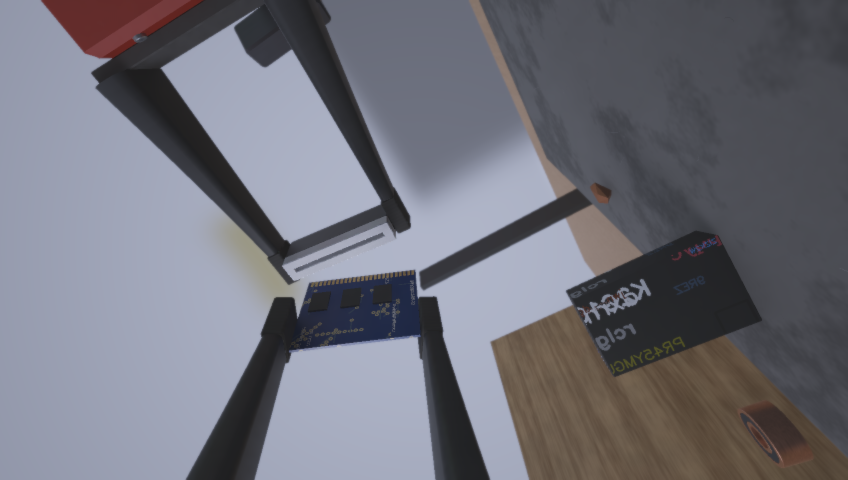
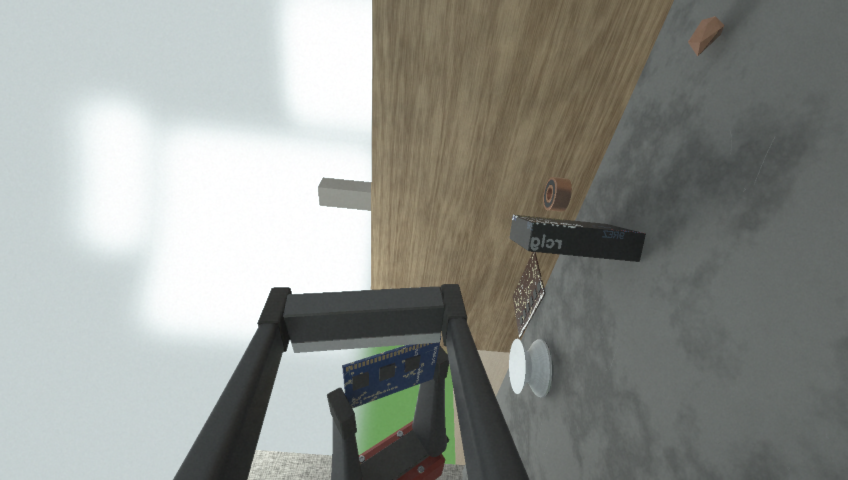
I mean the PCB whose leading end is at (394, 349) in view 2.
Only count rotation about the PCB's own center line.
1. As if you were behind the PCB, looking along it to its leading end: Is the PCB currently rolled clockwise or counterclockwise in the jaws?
counterclockwise
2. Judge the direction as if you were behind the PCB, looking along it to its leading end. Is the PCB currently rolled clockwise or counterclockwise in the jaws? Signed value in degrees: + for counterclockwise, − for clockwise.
+10
